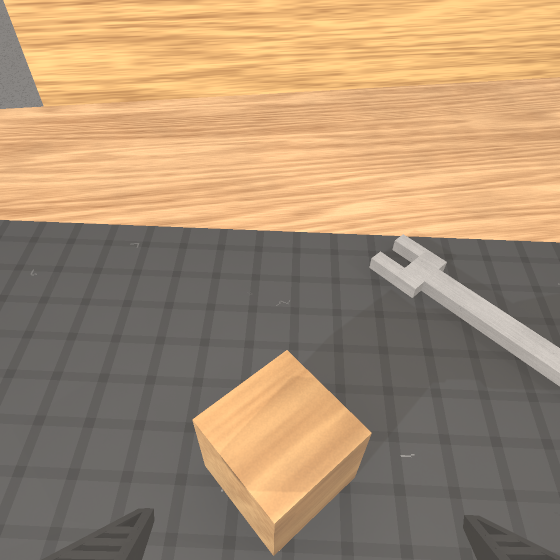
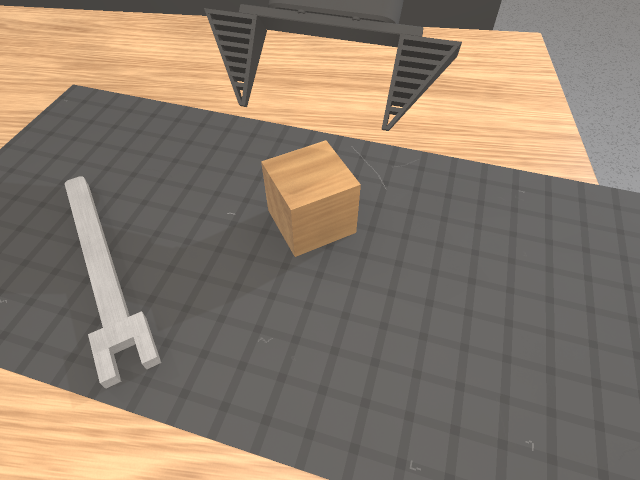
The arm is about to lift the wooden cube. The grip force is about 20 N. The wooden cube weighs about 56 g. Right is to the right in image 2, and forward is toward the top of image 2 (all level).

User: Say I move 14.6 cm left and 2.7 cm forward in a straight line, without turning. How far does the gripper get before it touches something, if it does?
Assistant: All the way
